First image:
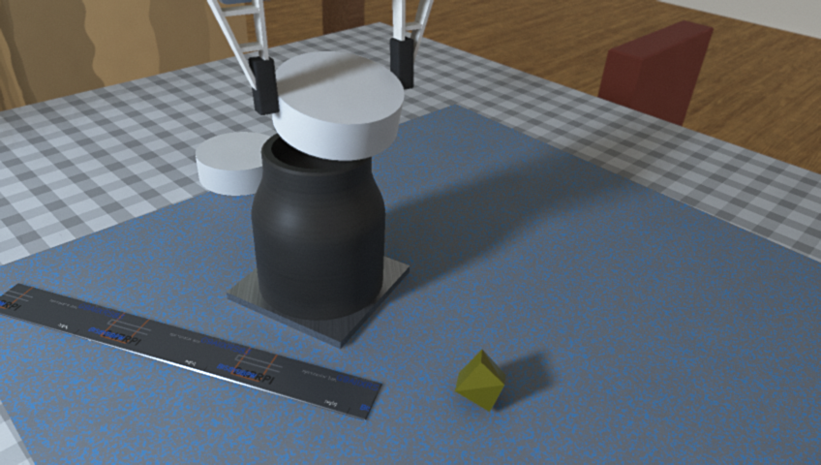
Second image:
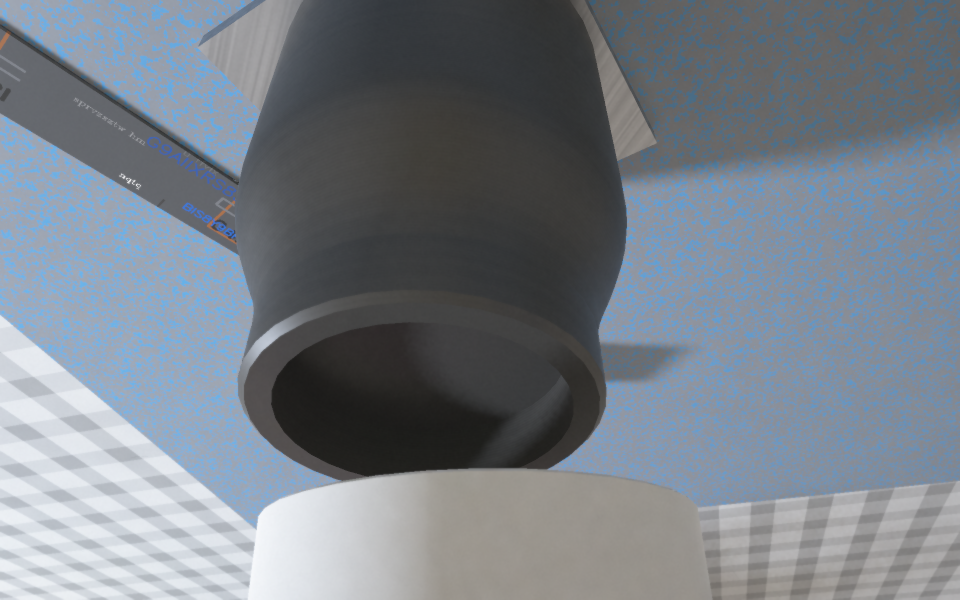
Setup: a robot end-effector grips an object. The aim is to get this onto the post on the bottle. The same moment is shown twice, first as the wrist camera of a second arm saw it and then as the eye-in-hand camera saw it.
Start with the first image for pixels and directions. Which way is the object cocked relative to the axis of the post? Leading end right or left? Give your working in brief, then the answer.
Leading end at (336, 121)
10 mm back along its center line: (338, 102)
If it were straight, that would be at (335, 99)
The difference has a component of 2.3 px right
At about 2.33 px/mm, that's 2.3 / 2.33 = 1.0 mm
Its rear end leans asin(1.0 / 10) = 6° that way, so its leading end points left
Answer: left
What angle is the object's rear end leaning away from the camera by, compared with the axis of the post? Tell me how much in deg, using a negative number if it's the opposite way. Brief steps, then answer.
Leading end at (336, 121)
10 mm back along its center line: (338, 102)
If it were straight, that would be at (335, 99)
The difference has a component of 1.7 px toward the camera
At about 0.92 px/mm, that's 1.7 / 0.92 = 1.8 mm
Its rear end leans asin(1.8 / 10) = 10° that way, so its leading end points away from the camera
Answer: -10
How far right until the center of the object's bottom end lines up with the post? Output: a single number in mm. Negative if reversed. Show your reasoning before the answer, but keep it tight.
Leading end at (336, 121), post at (317, 147)
Gap along the axis ≈ 13.4 mm
Pushed straight on, it lands at (336, 148)
Its miss has a component of 19.5 px right
Scale that way ≈ 2.22 px/mm
Offset = 19.5 / 2.22 = 8.8 mm
Answer: -8.8
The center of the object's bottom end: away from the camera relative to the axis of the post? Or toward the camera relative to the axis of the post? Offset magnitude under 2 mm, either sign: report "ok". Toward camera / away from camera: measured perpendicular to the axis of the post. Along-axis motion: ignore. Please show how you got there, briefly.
The first image: leading end at (336, 121), post at (317, 147)
The second image: leading end at (479, 524), post at (424, 416)
Let g be the gap along the axis, d the offset away from the first image's camera, and s the offset to the right in the first image
s ≈ 8.8 mm
In the first image it looks 11.2 mm out along the axis: 0.89 g + 0.45 d - 0.01 s = 11.2
In the second image it looks 13.6 mm out along the axis: 0.85 g - 0.49 d + 0.17 s = 13.6
Solving: g = 13.4 mm, d = -1.4 mm
Answer: ok
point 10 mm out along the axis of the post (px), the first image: (316, 126)
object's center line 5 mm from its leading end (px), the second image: (479, 565)
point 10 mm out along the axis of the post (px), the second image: (420, 483)
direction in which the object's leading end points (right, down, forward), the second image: [-0.02, -0.88, 0.47]
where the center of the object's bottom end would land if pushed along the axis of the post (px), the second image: (478, 433)
